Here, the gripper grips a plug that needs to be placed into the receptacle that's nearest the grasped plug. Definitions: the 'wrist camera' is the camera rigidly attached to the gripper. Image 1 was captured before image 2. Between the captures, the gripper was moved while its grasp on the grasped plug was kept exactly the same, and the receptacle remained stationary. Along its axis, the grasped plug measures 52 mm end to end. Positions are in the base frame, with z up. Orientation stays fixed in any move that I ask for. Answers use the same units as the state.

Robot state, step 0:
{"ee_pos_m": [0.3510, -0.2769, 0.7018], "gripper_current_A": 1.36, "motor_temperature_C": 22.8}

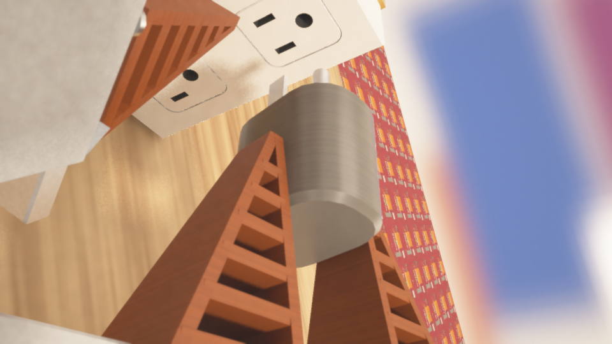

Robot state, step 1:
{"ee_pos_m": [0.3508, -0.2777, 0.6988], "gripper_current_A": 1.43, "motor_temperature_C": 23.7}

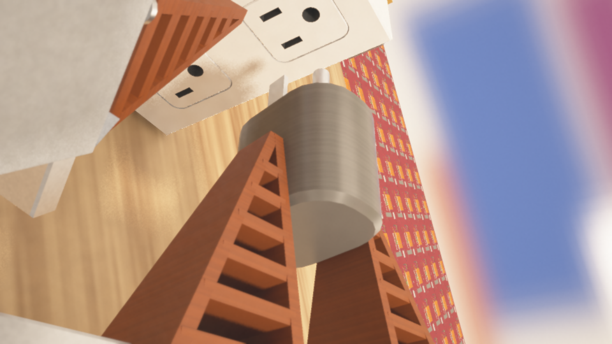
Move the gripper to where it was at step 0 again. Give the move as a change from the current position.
[0.0002, 0.0008, 0.0030]
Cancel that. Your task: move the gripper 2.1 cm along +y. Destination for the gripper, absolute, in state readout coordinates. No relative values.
[0.3508, -0.2567, 0.6988]
